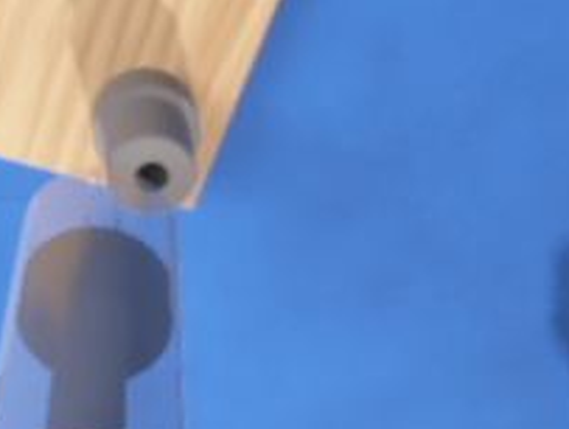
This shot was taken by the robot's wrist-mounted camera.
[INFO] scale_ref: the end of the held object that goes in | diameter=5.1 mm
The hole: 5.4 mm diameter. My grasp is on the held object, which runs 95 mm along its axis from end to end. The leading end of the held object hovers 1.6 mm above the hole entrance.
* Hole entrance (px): (152, 176)
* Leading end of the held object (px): (105, 178)
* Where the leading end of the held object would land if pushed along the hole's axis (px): (104, 172)
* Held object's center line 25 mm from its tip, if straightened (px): (110, 273)
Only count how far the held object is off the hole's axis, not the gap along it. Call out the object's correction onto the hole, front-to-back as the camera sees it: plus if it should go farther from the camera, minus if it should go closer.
+1.5 mm
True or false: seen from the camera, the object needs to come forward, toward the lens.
False
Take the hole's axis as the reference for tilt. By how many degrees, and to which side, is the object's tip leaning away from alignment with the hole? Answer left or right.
4 degrees, right
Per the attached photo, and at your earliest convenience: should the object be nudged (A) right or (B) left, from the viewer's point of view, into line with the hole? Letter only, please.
A
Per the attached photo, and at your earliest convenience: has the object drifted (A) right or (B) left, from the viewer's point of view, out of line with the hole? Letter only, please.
B
